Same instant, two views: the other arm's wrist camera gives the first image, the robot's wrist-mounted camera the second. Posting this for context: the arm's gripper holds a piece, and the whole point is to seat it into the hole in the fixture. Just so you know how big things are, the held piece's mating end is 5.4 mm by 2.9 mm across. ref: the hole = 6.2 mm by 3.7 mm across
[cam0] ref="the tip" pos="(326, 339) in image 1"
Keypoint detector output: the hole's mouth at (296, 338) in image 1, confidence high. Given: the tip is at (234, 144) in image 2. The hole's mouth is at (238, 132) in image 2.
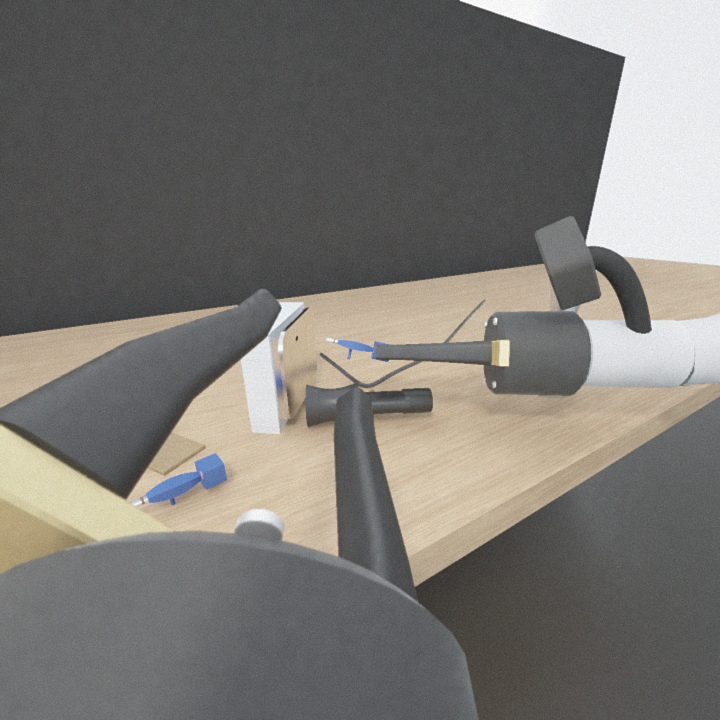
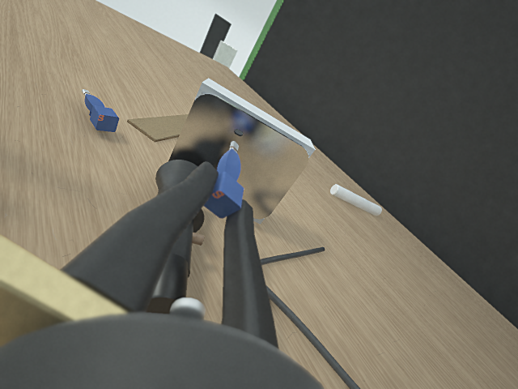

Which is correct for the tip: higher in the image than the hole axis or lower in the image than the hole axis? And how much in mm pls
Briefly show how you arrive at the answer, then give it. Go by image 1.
Tip at (326, 339), hole at (296, 338)
Gap along the axis ≈ 24.1 mm
Pushed straight in, it lands at (296, 338)
Its miss has a component of 0.0 px down in the image
Scale that way ≈ 1.26 px/mm
Offset = 0.0 / 1.26 = 0.0 mm
=> 0.0 mm
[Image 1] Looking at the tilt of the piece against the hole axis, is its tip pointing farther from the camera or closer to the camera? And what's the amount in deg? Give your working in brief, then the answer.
If it were straight, the piece would be seen about 78° from end-on
It's seen about 86° from end-on
Its tail end leans 86 - 78 = 8° farther from the camera, so its tip points closer to the camera
=> closer, 8 degrees
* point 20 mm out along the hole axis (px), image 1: (321, 339)
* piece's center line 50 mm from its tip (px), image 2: (220, 204)
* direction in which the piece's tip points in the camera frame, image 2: [0.06, -0.70, 0.71]
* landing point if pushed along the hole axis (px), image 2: (238, 132)
